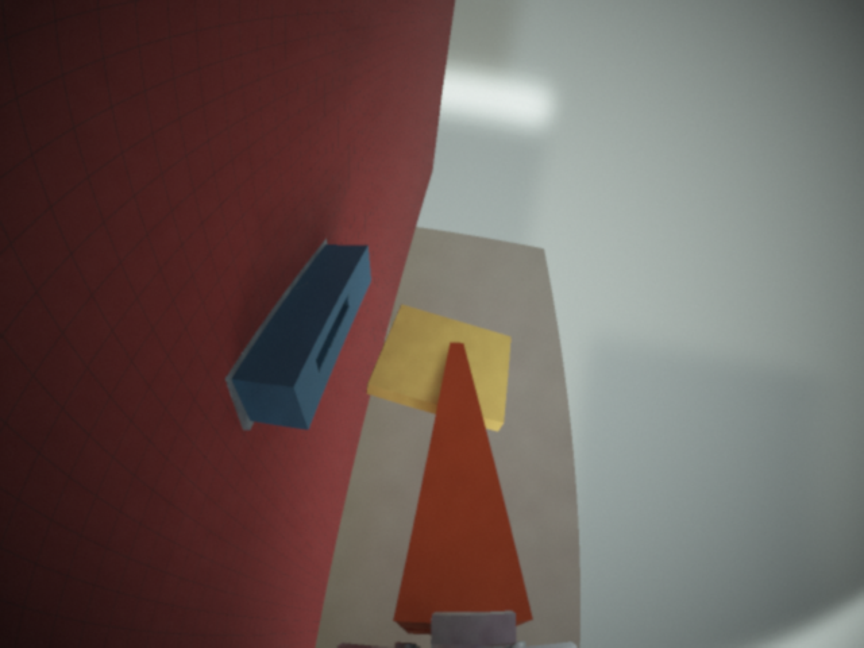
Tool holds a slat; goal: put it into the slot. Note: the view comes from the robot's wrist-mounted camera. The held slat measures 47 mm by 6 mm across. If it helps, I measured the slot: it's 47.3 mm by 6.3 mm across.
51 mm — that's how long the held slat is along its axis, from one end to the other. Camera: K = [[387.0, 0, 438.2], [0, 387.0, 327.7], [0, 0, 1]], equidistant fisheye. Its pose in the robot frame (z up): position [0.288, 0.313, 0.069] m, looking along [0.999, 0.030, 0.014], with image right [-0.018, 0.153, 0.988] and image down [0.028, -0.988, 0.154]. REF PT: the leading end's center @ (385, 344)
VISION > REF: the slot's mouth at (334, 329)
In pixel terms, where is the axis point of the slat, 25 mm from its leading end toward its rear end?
(444, 362)

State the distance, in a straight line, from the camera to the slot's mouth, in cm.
16.9 cm

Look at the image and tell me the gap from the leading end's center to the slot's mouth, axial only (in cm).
2.43

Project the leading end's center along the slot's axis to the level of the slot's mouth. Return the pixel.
(328, 340)

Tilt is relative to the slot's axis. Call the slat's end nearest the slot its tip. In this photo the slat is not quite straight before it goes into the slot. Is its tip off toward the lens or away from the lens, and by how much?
Toward the lens, 4°

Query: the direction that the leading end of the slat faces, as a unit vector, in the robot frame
[0.00, 0.13, -0.99]

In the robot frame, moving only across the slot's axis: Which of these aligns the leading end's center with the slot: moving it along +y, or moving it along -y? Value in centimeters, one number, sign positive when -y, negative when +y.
-0.48

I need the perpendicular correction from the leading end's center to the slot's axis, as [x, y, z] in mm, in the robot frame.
[7.9, 4.8, 0.1]

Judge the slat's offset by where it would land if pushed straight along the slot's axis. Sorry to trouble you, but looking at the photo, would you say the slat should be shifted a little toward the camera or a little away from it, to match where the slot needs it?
away

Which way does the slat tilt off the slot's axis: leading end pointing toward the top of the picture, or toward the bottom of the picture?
Up

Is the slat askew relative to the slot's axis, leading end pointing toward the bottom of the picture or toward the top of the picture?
Up

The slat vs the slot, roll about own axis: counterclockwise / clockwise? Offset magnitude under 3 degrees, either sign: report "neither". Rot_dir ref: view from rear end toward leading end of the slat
Counterclockwise

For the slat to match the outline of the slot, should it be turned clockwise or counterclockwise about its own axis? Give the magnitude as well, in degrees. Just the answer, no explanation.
5 degrees clockwise
